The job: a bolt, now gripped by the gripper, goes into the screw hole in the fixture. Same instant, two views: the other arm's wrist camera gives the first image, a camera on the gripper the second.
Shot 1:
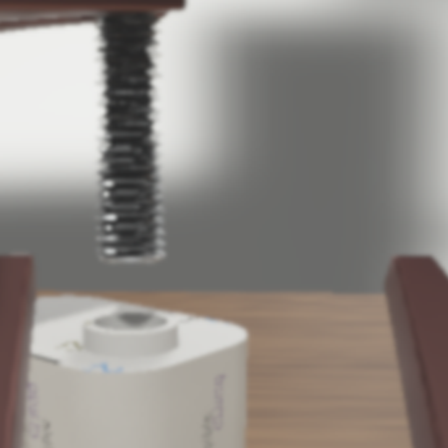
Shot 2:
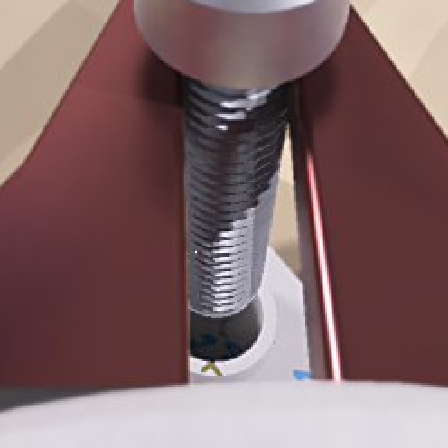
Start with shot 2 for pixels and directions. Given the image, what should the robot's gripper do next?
It's lined up and straight, so slide it straight in.
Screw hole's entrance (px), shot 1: (130, 321)
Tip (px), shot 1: (130, 258)
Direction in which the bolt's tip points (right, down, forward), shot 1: [0.01, 0.98, 0.20]
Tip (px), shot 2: (215, 274)
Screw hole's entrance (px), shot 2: (214, 313)
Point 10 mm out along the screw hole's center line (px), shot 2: (217, 281)
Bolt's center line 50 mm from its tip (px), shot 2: (237, 29)
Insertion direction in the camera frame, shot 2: [0.00, 0.64, 0.77]
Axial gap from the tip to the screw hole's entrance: 11 mm
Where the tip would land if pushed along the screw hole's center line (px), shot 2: (212, 311)
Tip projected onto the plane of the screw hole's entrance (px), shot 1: (131, 321)
